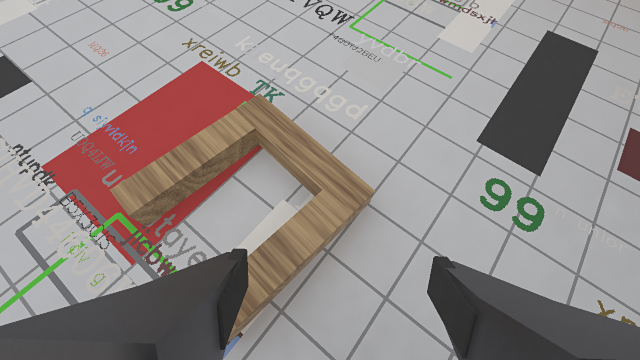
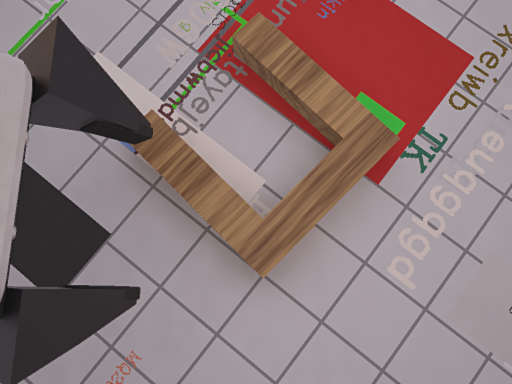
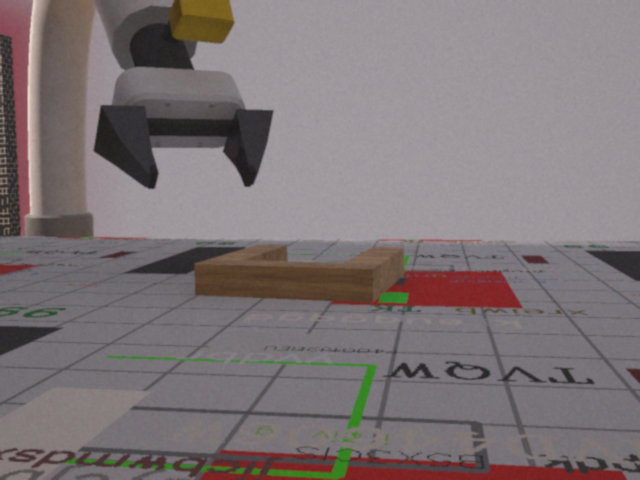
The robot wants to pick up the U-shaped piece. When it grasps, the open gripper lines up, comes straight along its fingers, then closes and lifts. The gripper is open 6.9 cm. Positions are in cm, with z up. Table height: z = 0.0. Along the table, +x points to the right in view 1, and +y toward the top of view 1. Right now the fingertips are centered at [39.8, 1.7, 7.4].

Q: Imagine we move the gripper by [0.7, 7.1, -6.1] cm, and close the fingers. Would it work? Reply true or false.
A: true

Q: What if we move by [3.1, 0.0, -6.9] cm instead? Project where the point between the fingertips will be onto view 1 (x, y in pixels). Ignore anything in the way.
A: [380, 291]

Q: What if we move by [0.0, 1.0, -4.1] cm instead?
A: [331, 264]

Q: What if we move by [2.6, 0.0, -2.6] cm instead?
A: [390, 281]

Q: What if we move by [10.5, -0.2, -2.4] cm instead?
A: [561, 284]

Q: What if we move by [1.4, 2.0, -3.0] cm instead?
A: [359, 240]

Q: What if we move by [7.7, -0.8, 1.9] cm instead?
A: [591, 289]

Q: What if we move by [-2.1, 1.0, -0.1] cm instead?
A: [286, 246]

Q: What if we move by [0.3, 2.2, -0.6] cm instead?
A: [343, 221]
